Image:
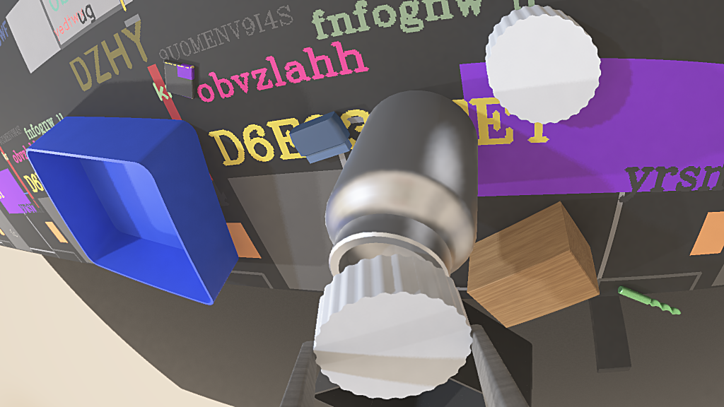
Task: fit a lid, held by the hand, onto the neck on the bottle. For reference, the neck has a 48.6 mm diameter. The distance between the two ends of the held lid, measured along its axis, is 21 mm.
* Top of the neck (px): (387, 277)
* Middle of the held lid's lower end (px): (390, 313)
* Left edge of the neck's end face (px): (330, 263)
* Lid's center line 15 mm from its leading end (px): (392, 341)
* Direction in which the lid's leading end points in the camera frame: [-0.01, -0.43, 0.90]
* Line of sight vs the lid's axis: 42 deg
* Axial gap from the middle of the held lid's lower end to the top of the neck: 12.2 mm
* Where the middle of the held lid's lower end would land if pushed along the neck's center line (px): (396, 288)
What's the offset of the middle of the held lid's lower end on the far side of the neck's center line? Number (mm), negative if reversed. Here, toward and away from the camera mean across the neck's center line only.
5.7
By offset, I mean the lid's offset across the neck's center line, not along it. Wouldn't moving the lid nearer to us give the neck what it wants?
Yes
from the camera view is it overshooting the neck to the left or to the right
to the right
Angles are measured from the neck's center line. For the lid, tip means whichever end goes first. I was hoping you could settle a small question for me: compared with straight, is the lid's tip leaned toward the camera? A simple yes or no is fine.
No
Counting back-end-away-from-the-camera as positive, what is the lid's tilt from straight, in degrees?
-18 degrees
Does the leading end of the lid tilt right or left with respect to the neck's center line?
Left
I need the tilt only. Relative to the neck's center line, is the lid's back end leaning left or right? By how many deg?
12 deg right
